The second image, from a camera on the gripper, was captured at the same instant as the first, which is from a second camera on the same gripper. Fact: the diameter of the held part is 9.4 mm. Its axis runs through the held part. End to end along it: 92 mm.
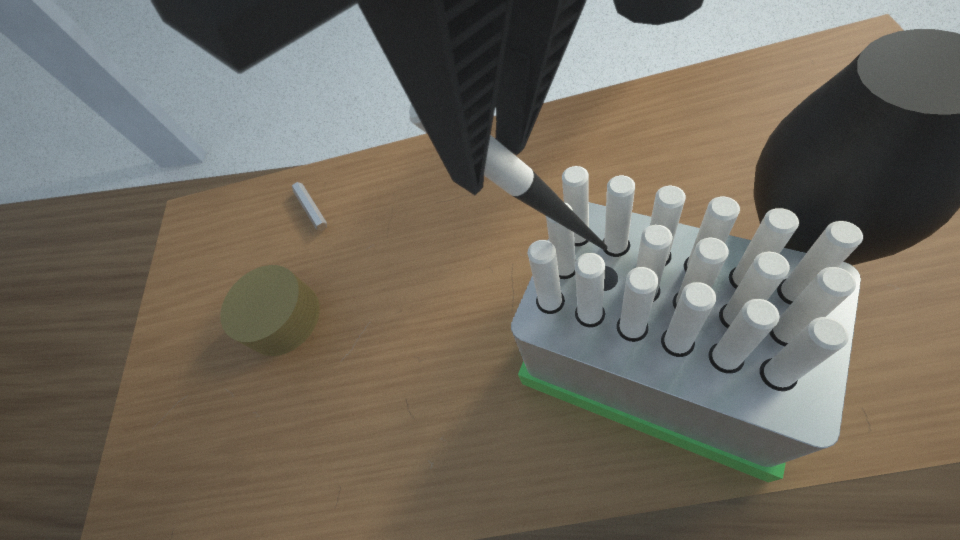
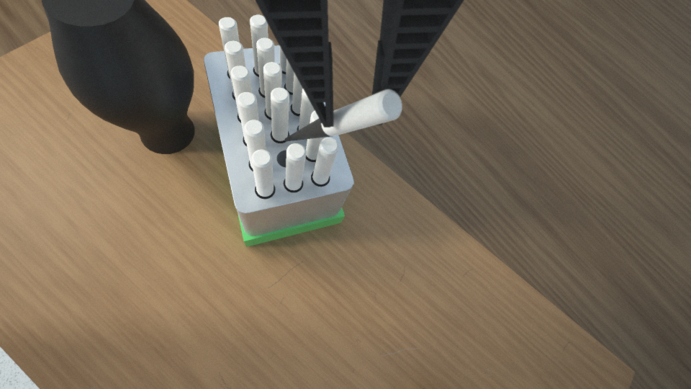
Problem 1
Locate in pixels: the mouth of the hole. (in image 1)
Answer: (603, 278)
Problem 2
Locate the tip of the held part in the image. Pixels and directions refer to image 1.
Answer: (605, 247)
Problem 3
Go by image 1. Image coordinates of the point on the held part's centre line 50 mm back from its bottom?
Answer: (525, 185)
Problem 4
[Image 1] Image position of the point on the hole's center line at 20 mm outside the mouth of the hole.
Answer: (604, 253)
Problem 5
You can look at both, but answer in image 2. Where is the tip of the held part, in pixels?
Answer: (286, 139)
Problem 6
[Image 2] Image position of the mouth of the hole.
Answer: (286, 158)
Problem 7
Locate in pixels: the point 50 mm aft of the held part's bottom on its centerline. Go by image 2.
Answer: (328, 125)
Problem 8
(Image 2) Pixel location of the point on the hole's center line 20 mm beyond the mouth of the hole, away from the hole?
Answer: (287, 142)
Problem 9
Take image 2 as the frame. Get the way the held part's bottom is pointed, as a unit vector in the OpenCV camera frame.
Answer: [-0.50, -0.02, 0.86]
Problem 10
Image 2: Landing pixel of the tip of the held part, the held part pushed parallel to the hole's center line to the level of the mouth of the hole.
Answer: (285, 159)
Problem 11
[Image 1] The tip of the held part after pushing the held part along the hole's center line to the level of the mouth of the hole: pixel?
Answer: (603, 276)
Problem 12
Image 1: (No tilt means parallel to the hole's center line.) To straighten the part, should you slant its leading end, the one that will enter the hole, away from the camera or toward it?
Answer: toward
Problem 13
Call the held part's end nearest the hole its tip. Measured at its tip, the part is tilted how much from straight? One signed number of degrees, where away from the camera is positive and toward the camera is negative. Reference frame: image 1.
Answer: +7.6°
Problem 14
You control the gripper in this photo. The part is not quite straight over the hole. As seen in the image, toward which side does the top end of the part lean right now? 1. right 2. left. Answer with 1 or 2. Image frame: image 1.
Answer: 2
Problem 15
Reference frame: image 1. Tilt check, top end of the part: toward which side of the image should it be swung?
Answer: Right
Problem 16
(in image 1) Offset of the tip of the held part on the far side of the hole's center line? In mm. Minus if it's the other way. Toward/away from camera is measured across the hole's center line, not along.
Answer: 0.6
